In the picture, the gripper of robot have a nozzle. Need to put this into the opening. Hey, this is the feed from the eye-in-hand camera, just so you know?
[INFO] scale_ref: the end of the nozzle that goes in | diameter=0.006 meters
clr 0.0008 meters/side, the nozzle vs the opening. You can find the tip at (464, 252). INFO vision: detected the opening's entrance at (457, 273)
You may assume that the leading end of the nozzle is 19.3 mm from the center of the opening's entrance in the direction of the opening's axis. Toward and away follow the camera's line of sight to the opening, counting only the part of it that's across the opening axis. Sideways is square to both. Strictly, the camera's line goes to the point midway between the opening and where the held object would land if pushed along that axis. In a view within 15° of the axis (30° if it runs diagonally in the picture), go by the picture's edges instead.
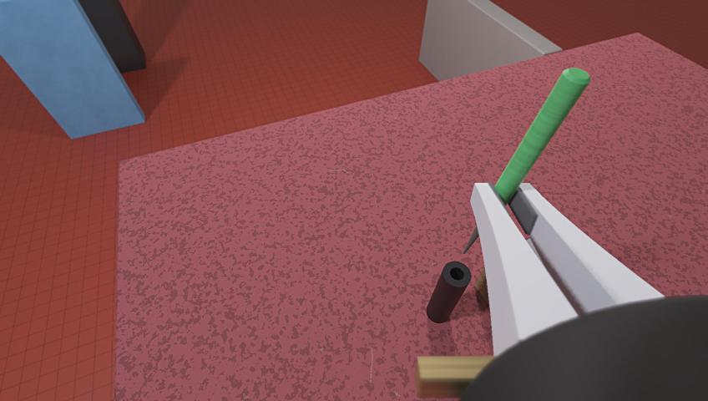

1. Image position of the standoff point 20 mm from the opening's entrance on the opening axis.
(466, 255)
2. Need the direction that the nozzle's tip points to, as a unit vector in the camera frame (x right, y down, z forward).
[-0.08, 0.62, 0.78]
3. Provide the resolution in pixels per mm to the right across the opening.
1.9
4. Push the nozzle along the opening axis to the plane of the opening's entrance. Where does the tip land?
(455, 270)
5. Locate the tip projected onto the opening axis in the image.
(465, 256)
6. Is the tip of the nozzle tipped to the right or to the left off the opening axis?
Left
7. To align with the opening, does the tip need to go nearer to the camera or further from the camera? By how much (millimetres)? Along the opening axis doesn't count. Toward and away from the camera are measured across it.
Nearer, 1 mm
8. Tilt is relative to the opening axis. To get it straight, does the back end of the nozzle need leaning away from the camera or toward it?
Toward the camera
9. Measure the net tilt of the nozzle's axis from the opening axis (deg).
4°
